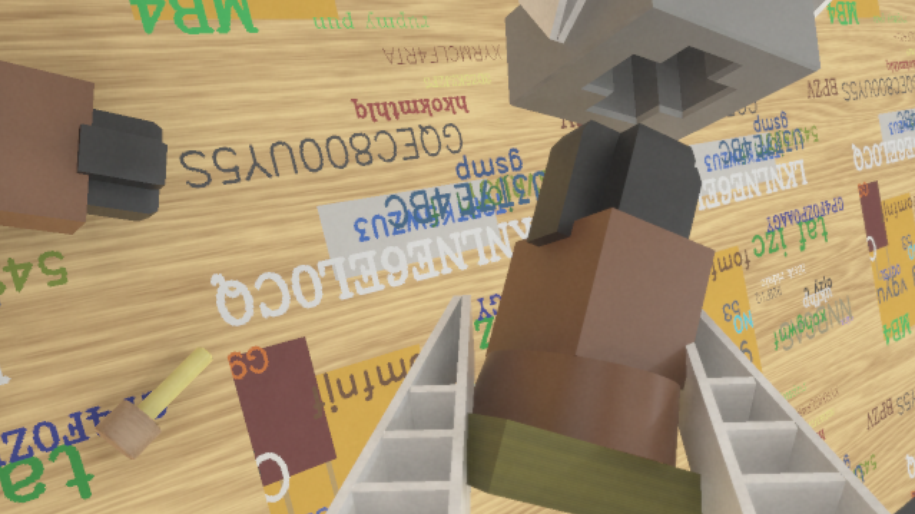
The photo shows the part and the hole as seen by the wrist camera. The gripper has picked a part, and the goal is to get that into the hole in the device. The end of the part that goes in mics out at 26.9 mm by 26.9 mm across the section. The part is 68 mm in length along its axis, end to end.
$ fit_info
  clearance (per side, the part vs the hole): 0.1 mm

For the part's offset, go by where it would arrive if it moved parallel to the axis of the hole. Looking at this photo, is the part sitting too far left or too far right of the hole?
It's sitting too far left.
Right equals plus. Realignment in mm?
7 mm
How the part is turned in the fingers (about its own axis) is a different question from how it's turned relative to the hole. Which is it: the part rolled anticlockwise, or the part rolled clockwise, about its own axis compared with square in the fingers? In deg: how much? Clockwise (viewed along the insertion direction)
25° clockwise
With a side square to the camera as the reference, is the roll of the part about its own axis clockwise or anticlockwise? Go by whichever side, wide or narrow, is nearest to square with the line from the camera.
clockwise
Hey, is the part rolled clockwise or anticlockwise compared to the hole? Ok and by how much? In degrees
10° anticlockwise
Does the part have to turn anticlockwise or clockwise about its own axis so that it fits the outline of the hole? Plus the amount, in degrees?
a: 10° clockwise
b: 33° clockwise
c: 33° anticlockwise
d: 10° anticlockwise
a
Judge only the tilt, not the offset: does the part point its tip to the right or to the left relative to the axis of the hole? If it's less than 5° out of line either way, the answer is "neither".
right
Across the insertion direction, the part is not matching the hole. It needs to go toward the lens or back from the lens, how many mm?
Back from the lens, 6 mm.
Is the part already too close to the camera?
Yes
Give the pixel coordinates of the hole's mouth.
(660, 89)
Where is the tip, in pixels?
(629, 152)
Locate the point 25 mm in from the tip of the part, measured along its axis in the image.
(598, 274)
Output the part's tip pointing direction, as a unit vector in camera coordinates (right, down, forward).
[0.26, -0.96, 0.13]
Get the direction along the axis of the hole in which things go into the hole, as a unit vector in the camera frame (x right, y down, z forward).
[-0.05, -0.99, 0.16]
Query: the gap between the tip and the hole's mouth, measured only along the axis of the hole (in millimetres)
15
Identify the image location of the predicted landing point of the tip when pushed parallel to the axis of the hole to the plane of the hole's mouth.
(623, 79)
